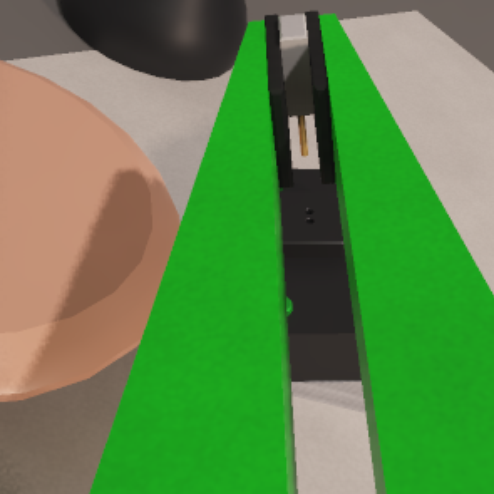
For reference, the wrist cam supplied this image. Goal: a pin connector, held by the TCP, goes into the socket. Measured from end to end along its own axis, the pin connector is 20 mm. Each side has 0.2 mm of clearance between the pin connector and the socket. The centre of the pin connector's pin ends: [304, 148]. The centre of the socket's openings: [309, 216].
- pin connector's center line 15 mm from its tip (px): [295, 57]
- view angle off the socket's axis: 51°
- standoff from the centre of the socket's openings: 33 mm
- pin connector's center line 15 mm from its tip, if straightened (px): [309, 55]
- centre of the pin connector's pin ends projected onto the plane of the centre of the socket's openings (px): [294, 321]

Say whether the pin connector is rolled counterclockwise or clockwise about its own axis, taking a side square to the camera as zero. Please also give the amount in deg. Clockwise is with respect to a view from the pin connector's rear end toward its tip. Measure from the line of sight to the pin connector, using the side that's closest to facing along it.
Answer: Unclear from this view: somewhere between 6° clockwise and 24° counterclockwise. A closer look or another angle would help.

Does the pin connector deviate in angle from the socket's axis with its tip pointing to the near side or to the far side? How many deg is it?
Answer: far side, 2°

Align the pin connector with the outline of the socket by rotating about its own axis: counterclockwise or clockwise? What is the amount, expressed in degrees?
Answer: Hard to tell from this view: probably between 11° clockwise and 20° counterclockwise. A closer look or another angle would help.

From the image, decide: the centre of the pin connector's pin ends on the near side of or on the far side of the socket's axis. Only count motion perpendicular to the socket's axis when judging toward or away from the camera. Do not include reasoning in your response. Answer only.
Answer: near side

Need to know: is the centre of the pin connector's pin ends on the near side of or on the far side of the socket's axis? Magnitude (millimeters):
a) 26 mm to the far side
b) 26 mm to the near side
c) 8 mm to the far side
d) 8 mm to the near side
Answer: b

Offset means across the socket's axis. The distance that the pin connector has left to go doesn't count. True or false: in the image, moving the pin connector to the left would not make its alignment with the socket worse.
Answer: False

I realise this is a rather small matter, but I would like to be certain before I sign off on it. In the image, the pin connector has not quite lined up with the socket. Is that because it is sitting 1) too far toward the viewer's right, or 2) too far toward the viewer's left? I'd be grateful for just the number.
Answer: 2
